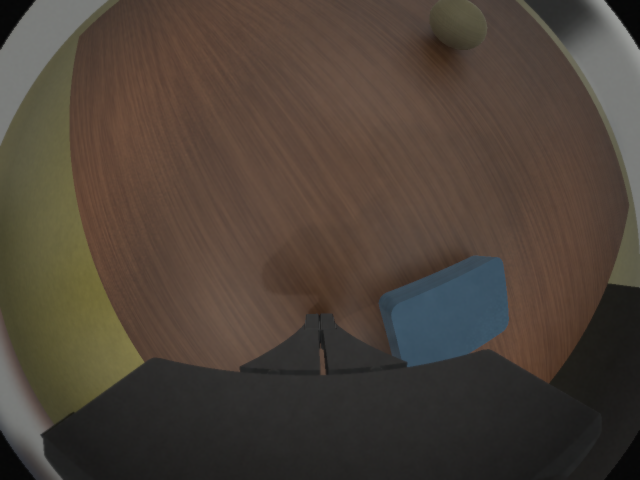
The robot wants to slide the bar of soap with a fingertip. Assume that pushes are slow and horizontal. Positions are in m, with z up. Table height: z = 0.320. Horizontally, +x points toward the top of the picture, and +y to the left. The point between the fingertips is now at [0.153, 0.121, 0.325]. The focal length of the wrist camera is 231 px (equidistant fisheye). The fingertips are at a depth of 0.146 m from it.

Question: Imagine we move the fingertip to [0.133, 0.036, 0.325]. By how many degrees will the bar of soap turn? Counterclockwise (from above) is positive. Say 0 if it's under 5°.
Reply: 21

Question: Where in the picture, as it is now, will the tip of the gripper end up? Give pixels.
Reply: [433, 338]

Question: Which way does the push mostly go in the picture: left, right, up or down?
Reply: right

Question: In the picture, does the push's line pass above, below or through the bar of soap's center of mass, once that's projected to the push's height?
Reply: Below it

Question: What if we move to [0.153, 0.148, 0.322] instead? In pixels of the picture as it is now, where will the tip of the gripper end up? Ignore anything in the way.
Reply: [280, 321]

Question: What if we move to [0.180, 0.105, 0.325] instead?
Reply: [345, 283]
